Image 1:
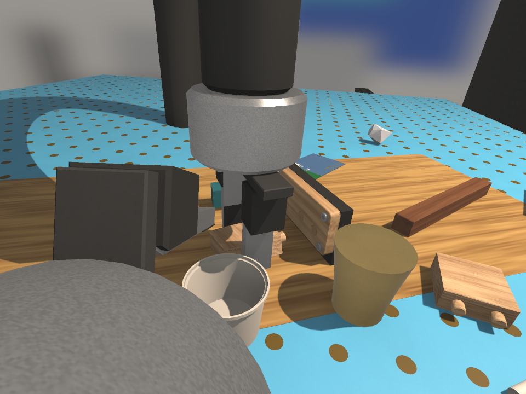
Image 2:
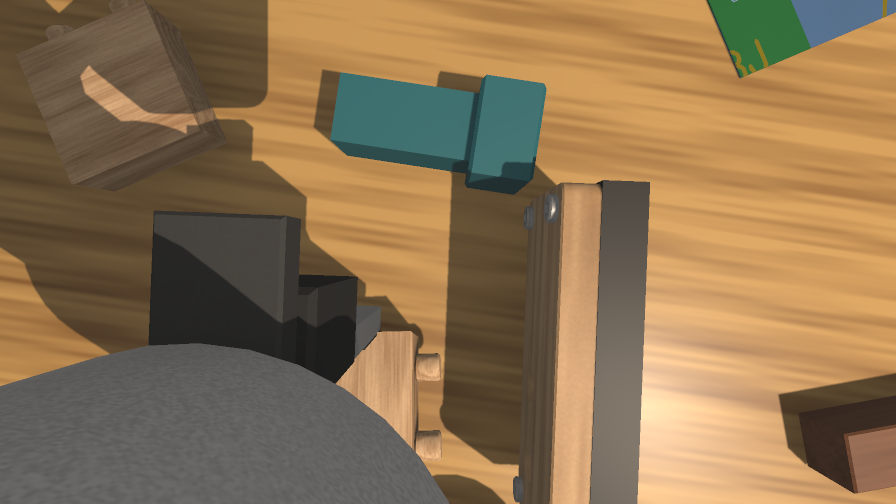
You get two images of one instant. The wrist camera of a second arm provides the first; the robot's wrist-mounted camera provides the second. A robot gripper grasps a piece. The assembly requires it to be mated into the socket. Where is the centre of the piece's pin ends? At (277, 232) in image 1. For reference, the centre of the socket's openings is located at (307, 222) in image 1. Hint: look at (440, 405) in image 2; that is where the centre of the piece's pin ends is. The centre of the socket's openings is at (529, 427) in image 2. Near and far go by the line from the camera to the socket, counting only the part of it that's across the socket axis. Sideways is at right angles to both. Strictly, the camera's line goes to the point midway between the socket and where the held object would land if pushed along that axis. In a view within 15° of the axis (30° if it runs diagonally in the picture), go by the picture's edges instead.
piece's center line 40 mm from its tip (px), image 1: (228, 246)
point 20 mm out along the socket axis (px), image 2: (454, 424)
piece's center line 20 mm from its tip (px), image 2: (370, 406)
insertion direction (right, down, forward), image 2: [1.00, 0.04, 0.00]
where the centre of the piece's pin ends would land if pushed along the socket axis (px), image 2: (525, 408)
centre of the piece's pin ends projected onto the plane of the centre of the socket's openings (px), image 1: (304, 226)
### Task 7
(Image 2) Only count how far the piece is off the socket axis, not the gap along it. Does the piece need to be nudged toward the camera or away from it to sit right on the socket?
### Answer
Toward it
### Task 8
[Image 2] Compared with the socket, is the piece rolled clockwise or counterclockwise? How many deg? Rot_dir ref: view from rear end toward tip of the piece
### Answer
counterclockwise, 16°
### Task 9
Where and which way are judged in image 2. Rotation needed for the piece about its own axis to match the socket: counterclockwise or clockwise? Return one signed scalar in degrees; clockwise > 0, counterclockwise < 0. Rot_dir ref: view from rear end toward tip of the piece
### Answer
16
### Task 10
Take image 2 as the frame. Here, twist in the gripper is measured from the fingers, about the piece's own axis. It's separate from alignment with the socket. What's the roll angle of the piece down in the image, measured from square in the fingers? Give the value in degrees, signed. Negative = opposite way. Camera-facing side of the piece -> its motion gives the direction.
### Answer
-16
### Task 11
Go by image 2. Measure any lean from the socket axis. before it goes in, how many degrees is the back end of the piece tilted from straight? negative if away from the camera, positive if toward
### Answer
-4°
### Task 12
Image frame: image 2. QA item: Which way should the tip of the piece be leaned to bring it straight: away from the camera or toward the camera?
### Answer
The tip should be leaned 4° away from the camera.
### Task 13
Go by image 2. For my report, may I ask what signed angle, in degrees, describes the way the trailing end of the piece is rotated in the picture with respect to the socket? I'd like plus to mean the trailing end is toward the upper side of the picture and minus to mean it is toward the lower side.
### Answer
-3°
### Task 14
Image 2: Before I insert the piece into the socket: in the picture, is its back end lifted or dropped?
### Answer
Dropped
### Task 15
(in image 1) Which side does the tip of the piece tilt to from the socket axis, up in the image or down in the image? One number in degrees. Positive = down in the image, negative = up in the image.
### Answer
-4
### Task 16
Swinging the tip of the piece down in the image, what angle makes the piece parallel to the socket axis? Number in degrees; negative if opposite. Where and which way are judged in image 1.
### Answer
4
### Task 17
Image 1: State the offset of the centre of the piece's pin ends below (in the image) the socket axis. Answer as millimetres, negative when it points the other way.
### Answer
2
